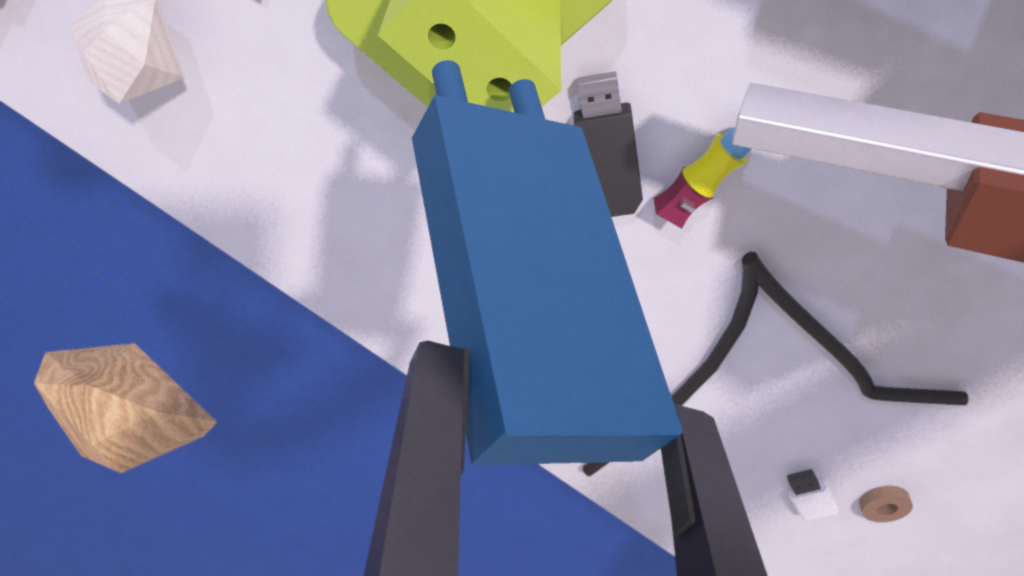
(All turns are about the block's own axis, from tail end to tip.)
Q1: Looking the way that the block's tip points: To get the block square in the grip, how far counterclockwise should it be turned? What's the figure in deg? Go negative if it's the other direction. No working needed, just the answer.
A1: 5

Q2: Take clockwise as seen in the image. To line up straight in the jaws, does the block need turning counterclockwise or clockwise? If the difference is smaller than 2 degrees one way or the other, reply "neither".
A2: Counterclockwise

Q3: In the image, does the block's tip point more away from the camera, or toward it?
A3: Away

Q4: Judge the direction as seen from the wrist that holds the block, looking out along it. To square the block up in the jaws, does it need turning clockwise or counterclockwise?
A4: Counterclockwise
